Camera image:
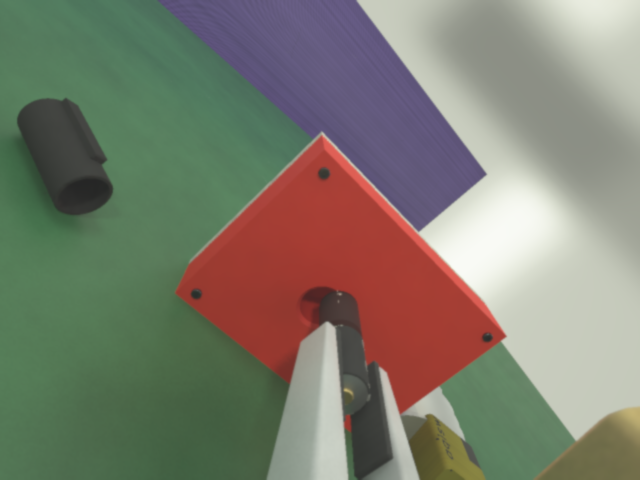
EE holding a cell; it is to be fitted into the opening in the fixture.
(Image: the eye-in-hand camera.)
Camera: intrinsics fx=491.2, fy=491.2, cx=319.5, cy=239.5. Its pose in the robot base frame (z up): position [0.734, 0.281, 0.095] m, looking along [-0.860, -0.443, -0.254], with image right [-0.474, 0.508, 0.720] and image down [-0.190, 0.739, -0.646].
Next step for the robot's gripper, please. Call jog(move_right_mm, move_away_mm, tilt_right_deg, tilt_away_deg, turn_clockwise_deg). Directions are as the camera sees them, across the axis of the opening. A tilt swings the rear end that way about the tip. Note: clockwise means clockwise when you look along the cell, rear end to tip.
jog(-6.4, -0.1, 2, 4, 0)
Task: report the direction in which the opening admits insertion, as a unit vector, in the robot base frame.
[-0.70, -0.71, 0.00]
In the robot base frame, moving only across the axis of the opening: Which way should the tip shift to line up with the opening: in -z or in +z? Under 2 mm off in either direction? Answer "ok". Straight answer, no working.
-z
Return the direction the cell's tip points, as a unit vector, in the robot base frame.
[-0.75, -0.66, -0.01]
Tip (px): (338, 307)
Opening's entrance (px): (321, 308)
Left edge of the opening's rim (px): (299, 310)
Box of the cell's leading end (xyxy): [319, 290, 358, 324]
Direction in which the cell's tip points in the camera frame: [0.01, -0.34, 0.94]
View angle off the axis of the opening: 31°
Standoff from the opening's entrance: 0.6 mm
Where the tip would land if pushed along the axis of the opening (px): (338, 307)
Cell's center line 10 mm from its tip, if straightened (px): (340, 322)
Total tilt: 4°
